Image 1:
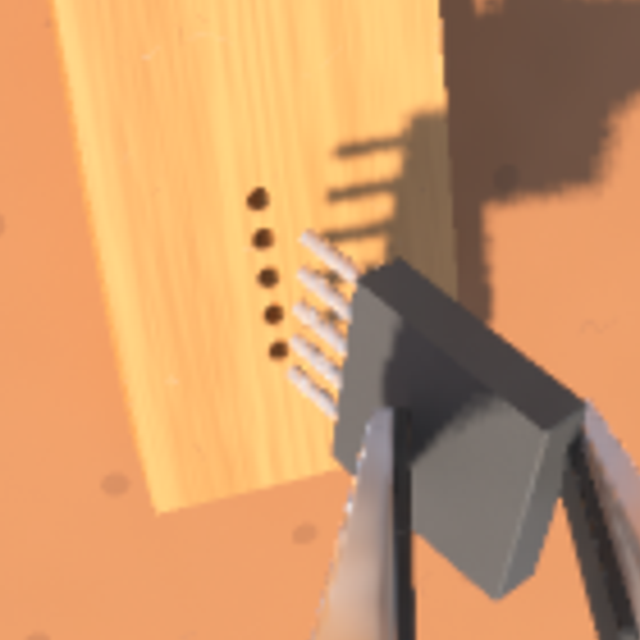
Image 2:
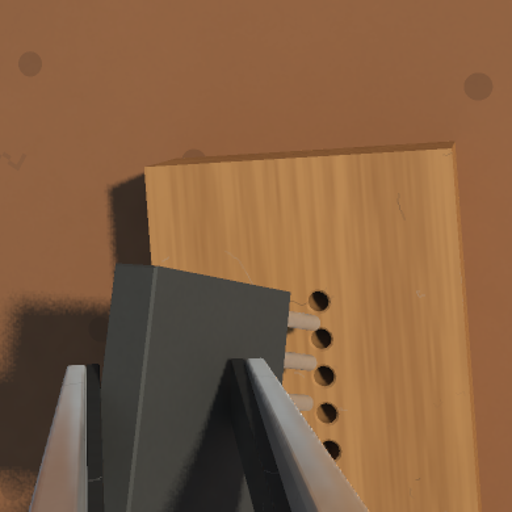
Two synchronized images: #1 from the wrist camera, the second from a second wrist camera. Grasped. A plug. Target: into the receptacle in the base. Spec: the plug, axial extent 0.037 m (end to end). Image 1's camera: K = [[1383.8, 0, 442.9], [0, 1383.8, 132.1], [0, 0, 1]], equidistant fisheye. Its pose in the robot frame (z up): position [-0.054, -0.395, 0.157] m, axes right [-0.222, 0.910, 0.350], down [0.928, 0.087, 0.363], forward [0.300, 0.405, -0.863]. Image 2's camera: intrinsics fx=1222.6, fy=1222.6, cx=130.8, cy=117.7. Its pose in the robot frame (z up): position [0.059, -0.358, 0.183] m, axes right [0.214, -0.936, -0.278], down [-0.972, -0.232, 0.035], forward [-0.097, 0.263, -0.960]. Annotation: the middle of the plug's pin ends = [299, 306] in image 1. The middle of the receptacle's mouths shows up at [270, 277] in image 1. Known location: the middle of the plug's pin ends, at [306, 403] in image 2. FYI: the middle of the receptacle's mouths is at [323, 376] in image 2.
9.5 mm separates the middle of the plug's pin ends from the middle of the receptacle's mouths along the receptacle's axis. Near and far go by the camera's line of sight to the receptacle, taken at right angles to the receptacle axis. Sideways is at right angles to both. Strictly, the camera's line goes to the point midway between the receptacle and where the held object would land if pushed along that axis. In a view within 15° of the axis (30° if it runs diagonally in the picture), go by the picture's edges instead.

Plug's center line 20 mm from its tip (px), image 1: [424, 413]
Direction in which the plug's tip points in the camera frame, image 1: [-0.70, -0.49, 0.53]
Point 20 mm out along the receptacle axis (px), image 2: [302, 416]
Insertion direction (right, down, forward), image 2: [0.28, -0.03, 0.96]
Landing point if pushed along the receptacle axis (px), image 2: [316, 384]
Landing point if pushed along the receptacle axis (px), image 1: [278, 267]
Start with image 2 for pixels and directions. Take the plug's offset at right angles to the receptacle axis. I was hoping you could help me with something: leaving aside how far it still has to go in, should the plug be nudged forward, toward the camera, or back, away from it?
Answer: forward
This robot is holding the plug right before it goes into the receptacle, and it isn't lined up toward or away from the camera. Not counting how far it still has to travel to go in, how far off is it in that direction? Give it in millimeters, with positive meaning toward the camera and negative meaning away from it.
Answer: -1.5 mm
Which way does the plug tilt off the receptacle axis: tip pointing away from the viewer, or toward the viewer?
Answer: Away
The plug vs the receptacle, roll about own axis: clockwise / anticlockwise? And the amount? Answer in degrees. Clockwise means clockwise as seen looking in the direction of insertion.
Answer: 4.4 degrees clockwise
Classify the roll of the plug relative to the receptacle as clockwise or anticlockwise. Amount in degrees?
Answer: 4.4 degrees clockwise
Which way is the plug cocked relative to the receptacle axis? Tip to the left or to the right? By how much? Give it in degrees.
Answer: 28.8 degrees right
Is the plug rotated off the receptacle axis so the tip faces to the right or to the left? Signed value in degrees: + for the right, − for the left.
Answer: 28.8
